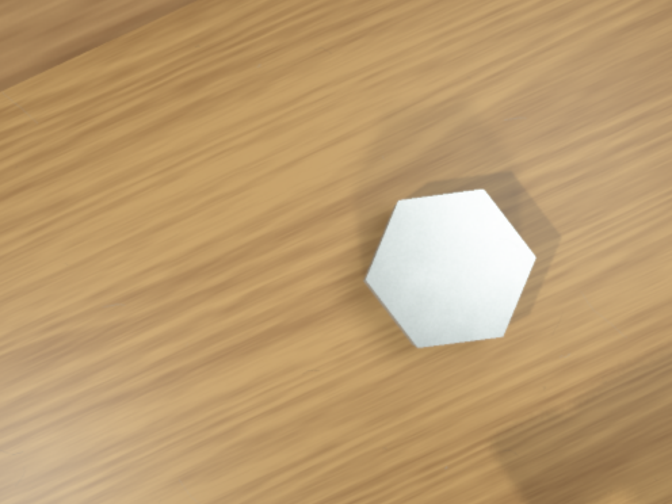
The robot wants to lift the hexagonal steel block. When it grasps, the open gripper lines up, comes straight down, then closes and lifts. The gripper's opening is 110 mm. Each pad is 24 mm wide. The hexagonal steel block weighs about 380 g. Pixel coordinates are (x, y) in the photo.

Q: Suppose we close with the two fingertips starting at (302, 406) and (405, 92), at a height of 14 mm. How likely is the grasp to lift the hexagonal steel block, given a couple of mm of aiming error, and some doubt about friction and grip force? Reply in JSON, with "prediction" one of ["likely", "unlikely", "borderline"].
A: {"prediction": "borderline"}
